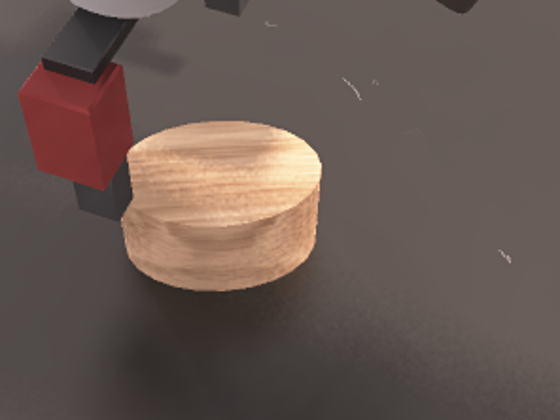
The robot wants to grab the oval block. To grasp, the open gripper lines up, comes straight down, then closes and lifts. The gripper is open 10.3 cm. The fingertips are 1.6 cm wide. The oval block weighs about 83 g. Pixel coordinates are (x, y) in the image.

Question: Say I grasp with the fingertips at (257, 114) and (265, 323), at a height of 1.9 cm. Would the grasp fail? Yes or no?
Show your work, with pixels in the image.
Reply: Way in: clear.
The fingers overlap it by 2.6 cm from their tips.
Width at the pads: 4.9 cm
Once gripped, the pads press on it about 5° from head-on.
Weight: about 83 g
Center of mass: (219, 206), 1.6 cm horizontally from the middle of where it's gripped
The pads can hold that.
Answer: No
